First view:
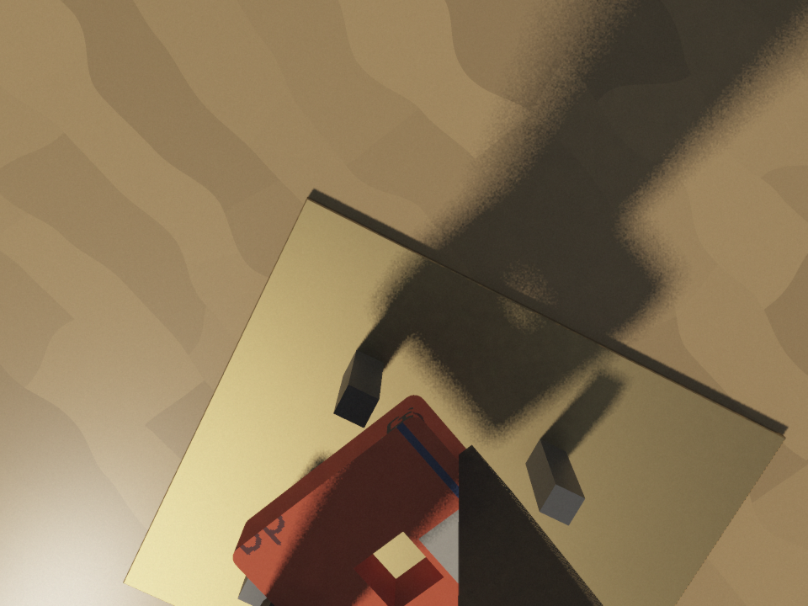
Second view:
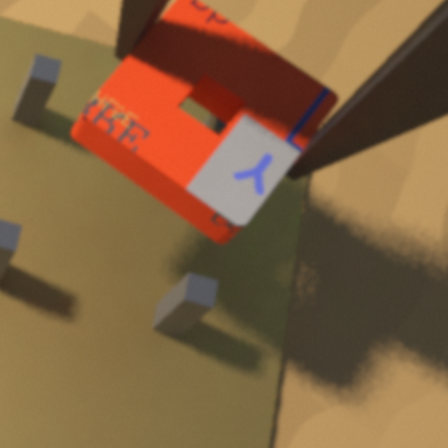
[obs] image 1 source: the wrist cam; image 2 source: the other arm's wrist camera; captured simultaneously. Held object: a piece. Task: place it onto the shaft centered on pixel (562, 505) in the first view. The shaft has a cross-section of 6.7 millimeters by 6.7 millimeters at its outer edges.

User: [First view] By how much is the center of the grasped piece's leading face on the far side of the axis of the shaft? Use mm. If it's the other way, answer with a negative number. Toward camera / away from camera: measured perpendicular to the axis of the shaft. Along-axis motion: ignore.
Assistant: -7.2
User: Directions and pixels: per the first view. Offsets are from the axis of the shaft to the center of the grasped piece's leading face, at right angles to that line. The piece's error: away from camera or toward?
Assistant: Toward the camera.
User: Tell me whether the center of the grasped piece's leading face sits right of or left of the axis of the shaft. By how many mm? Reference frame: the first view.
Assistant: left, 31.4 mm
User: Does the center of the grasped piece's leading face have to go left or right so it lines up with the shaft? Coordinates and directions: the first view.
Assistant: right
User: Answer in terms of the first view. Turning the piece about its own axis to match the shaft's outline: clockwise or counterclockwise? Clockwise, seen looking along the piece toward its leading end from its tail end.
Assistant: counterclockwise
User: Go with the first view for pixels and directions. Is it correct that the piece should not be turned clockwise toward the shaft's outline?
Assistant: Yes
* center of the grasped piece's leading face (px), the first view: x=399, y=540
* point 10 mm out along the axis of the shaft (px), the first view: x=570, y=529
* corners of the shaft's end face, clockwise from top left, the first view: x=555, y=484, x=585, y=498, x=568, y=525, x=539, y=511
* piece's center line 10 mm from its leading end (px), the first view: x=398, y=570
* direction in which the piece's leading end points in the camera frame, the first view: [0.02, -0.24, 0.97]
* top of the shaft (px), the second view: x=201, y=290
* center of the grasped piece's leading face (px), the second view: x=194, y=127
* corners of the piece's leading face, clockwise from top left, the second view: x=168, y=16, x=320, y=119, x=223, y=248, x=67, y=135
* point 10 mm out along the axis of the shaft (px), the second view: x=217, y=275
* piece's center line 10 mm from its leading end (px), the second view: x=210, y=105
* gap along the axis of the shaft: 18.1 mm
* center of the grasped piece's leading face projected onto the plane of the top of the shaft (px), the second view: x=167, y=162
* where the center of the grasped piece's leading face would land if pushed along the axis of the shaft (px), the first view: x=401, y=495
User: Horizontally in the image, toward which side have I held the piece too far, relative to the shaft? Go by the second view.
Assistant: The left.
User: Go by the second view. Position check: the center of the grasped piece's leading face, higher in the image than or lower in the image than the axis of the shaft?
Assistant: higher
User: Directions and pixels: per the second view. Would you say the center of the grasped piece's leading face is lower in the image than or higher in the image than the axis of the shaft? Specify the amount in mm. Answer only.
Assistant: higher, 32.0 mm
